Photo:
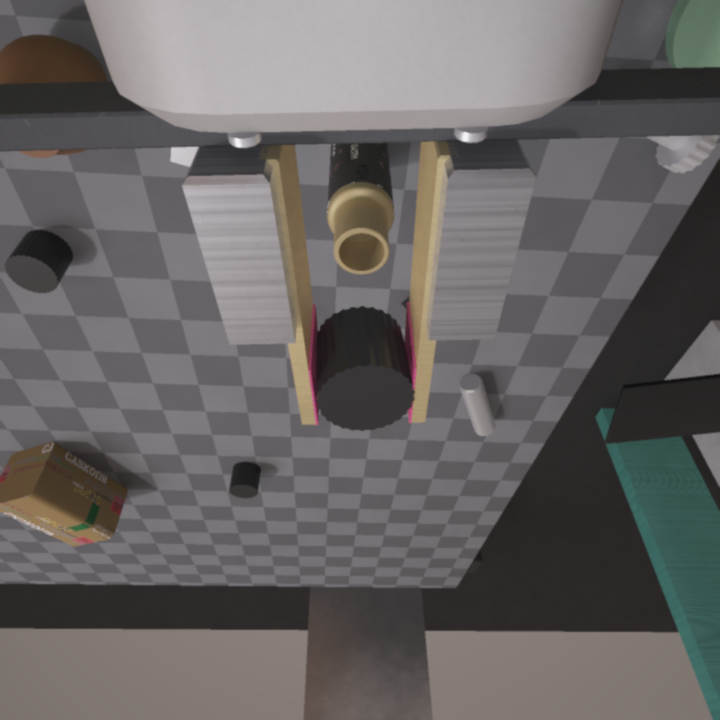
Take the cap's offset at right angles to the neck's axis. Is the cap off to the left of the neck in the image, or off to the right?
It's off to the left.
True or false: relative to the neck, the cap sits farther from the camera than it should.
False
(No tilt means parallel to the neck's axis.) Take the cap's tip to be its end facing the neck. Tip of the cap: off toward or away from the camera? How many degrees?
Away, 4°
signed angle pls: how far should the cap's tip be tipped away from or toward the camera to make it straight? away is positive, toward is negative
-4°
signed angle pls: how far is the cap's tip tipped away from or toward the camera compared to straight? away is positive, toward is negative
+4°
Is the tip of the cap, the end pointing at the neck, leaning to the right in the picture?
No
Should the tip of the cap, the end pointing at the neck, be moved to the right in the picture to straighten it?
Yes
